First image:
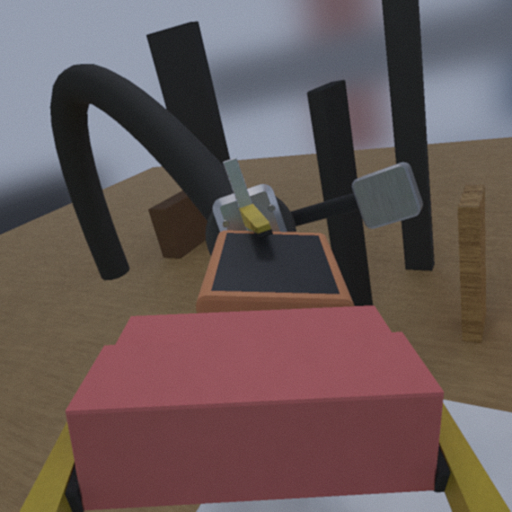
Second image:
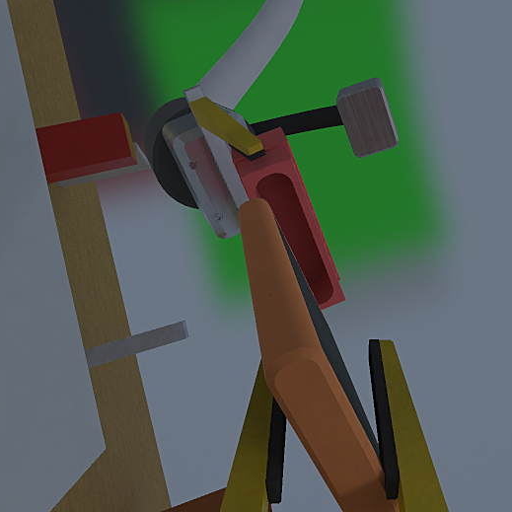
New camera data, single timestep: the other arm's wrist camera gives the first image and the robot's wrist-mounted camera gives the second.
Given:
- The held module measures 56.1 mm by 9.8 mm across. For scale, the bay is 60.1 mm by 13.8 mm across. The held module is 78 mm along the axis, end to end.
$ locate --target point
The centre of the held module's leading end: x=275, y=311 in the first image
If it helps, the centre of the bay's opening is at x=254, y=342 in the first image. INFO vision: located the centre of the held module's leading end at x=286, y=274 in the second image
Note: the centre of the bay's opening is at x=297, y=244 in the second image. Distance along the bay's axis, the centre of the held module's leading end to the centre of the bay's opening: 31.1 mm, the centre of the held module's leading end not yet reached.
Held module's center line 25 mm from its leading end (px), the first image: x=274, y=282
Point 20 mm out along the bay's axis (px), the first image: x=253, y=311
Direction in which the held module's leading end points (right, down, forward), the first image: [0.00, 0.32, -0.95]
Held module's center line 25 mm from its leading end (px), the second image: x=299, y=315
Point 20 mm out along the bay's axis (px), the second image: x=305, y=269
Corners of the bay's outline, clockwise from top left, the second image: x=250, y=182, x=286, y=168, x=337, y=297, x=305, y=310
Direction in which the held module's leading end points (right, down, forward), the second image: [-0.23, -0.33, 0.92]
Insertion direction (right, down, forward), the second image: [-0.21, -0.38, 0.90]
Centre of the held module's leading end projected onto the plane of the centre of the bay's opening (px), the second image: x=275, y=233
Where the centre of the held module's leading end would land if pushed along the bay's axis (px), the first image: x=282, y=359

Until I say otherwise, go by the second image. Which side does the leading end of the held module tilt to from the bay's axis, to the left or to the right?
Left

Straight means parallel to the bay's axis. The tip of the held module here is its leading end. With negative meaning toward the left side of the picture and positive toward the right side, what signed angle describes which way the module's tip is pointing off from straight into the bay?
-2°

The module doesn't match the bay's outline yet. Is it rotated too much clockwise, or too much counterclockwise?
It's rotated too much counterclockwise.

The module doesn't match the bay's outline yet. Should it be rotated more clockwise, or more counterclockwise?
It should be rotated more clockwise.

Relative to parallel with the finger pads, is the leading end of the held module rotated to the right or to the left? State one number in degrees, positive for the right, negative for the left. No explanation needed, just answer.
-12

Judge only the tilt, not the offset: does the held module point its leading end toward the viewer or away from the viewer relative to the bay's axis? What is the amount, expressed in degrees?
3° away

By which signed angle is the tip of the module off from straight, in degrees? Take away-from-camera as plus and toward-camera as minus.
+3°

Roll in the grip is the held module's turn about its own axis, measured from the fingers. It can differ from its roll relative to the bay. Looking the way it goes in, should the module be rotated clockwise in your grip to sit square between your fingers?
Yes

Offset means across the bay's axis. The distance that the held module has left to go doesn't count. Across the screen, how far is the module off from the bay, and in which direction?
6.6 mm to the left

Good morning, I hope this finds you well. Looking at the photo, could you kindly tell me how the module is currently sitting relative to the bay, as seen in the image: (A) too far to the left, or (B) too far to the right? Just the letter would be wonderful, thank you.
A

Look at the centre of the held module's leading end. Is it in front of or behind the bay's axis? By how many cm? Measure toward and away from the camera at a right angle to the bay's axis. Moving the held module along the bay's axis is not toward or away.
0.70 cm in front

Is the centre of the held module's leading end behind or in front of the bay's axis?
In front
